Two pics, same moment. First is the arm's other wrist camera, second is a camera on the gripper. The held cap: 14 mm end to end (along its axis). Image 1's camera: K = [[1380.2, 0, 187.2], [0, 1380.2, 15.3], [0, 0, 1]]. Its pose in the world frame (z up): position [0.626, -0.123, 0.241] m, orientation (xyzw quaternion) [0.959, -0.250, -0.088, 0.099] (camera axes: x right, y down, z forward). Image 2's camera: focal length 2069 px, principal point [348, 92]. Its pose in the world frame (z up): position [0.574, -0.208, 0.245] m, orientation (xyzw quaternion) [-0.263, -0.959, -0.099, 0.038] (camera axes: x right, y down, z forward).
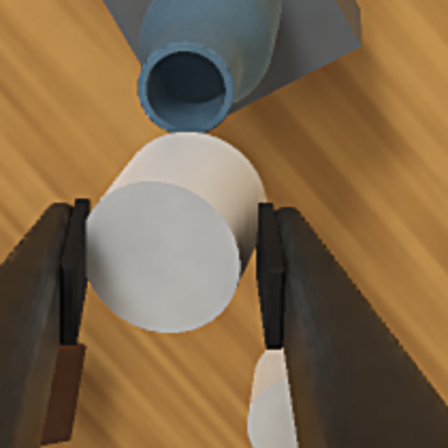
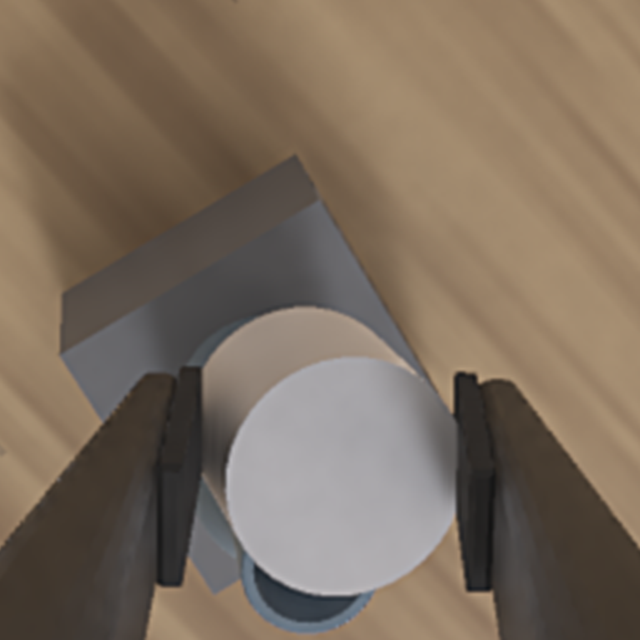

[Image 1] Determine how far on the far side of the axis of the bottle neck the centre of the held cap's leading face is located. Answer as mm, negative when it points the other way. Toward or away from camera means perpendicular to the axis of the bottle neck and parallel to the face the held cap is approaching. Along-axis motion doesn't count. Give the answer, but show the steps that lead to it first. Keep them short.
Image 1: leading end at [193, 201], bottle neck at [185, 90]
Image 2: leading end at [298, 416], bottle neck at [311, 568]
Let g be the gap along the axis, d the offset away from image 1's camera, and s the offset to the right in image 1
s ≈ 4.7 mm
In image 1 it looks 10.3 mm out along the axis: 0.31 g + 0.95 d - 0.05 s = 10.3
In image 2 it looks -10.2 mm out along the axis: 0.4 g - 0.77 d - 0.5 s = -10.2
Solving: g = 1.1 mm, d = 10.7 mm
=> 10.7
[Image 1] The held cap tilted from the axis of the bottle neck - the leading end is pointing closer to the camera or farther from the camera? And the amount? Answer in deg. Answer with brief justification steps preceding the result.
Leading end at [193, 201]
10 mm back along its center line: [169, 241]
If it were straight, that would be at [182, 239]
The difference has a component of 7.0 px farther from the camera
At about 9.56 px/mm, that's 7.0 / 9.56 = 0.7 mm
Its tail end leans asin(0.7 / 10) = 4° that way, so its leading end points closer to the camera
=> 4 degrees closer
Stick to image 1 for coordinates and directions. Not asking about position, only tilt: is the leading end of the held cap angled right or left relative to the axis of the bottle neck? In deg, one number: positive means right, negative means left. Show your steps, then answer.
Leading end at [193, 201]
10 mm back along its center line: [169, 241]
If it were straight, that would be at [182, 239]
The difference has a component of 11.2 px left
At about 10.35 px/mm, that's 11.2 / 10.35 = 1.1 mm
Its tail end leans asin(1.1 / 10) = 6° that way, so its leading end points right
=> 6
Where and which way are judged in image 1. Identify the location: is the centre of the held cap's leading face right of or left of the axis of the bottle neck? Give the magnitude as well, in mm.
4.7 mm right
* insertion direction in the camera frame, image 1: [0.12, -0.23, 0.96]
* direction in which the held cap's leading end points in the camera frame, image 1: [0.24, -0.26, 0.93]
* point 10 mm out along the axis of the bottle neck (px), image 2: [327, 627]
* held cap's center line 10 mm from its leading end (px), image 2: [333, 459]
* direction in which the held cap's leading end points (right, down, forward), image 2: [-0.25, -0.13, 0.96]
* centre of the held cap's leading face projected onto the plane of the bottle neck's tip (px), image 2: [296, 410]
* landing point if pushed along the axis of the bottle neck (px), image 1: [195, 197]
